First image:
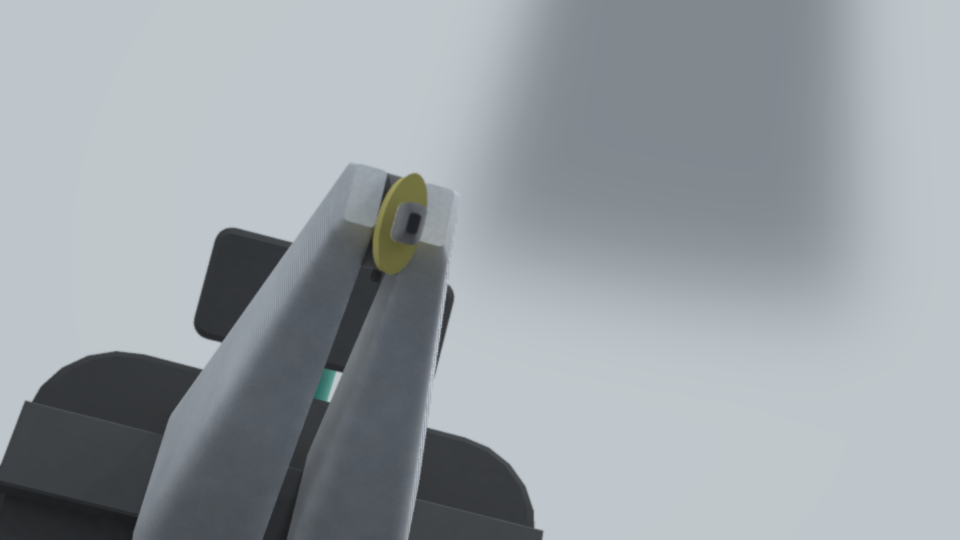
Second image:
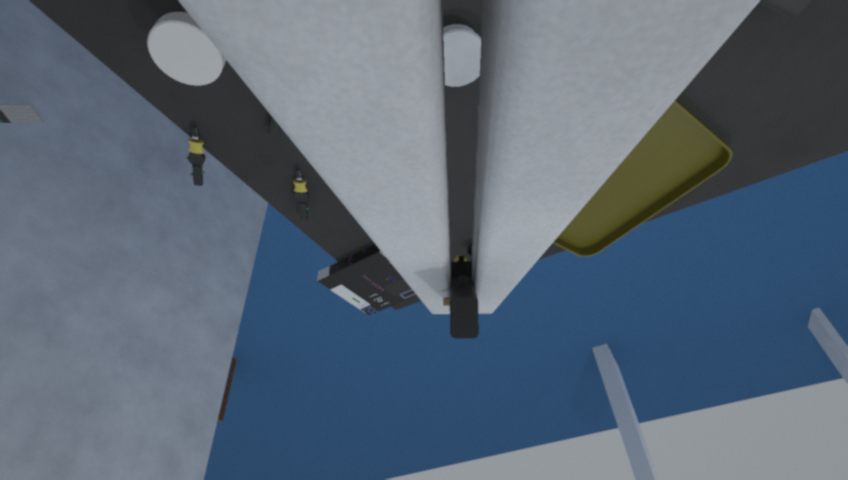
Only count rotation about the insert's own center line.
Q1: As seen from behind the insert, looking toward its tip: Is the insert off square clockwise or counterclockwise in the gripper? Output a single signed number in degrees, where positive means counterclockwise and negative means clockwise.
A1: 0
